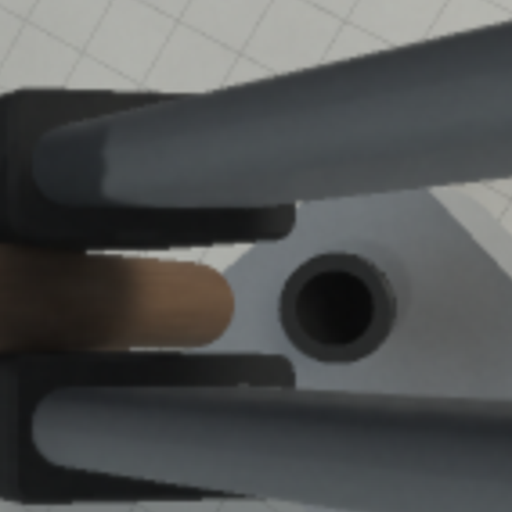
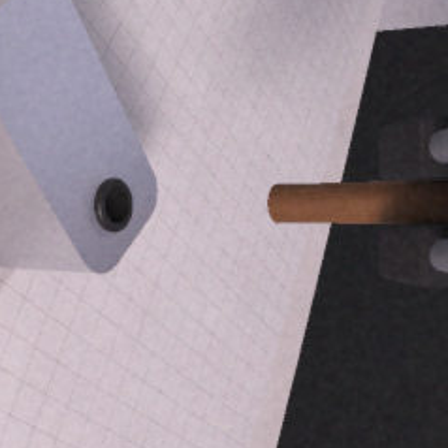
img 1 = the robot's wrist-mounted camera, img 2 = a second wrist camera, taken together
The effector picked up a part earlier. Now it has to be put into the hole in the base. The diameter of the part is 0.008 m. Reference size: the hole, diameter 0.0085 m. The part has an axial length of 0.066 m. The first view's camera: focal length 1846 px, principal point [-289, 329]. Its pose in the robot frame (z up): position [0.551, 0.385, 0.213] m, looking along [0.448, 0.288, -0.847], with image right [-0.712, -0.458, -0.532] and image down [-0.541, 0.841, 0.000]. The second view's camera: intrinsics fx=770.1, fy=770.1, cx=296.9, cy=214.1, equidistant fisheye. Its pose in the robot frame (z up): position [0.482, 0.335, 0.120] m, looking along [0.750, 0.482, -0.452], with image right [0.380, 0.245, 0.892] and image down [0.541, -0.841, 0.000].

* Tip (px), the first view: [191, 305]
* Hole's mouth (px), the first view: [334, 308]
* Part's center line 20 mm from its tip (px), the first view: [116, 302]
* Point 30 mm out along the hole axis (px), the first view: [257, 305]
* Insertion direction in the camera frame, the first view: [0.53, 0.00, 0.85]
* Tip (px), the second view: [277, 203]
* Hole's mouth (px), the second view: [117, 205]
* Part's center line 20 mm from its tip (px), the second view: [368, 202]
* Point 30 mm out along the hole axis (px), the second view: [228, 204]
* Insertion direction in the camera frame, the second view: [-0.89, 0.00, 0.45]
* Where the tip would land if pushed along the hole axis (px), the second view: [126, 204]
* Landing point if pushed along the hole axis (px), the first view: [302, 309]
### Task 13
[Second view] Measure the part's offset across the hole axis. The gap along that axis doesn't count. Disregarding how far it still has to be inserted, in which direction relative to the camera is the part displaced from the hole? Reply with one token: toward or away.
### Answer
away
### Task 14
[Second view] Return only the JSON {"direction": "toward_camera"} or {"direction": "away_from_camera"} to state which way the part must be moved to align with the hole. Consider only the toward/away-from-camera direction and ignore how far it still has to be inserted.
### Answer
{"direction": "toward_camera"}
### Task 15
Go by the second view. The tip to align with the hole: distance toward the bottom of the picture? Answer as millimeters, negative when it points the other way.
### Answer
0.0
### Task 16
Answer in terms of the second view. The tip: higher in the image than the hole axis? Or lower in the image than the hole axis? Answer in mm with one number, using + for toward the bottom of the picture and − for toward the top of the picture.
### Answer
0.0
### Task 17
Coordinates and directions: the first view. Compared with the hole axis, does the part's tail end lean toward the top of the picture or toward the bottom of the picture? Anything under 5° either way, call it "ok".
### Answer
ok
